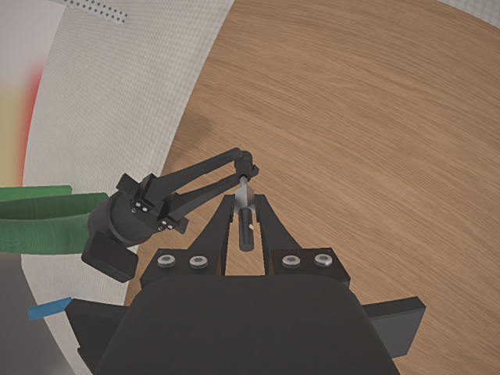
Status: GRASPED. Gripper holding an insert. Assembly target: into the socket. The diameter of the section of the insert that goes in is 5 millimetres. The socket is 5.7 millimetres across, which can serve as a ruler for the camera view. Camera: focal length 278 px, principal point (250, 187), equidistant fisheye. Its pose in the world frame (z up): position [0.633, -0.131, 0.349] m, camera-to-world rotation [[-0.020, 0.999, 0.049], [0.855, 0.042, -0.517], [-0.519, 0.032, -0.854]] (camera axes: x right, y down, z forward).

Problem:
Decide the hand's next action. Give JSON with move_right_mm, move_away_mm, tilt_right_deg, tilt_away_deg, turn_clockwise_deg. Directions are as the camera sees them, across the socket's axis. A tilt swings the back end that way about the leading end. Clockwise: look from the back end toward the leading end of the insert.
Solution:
{"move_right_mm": -0.1, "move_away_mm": 0.1, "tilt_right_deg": -2, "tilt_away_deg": -5, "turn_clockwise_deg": 0}
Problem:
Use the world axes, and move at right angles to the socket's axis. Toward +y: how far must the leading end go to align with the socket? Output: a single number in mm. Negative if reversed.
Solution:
0
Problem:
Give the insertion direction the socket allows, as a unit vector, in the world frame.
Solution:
[-0.63, -0.43, -0.65]
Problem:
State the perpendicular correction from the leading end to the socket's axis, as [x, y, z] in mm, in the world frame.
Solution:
[0.1, -0.1, 0.0]
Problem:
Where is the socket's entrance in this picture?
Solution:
(243, 177)
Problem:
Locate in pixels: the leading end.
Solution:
(243, 177)
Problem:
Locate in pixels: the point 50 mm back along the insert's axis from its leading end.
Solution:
(246, 240)
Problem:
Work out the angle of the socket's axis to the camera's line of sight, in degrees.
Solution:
40 deg
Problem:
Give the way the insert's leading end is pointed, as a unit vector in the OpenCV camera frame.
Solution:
[-0.05, -0.73, 0.68]
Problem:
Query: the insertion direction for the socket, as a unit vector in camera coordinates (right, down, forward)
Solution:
[-0.02, -0.67, 0.75]
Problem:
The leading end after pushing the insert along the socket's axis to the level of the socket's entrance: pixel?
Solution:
(243, 177)
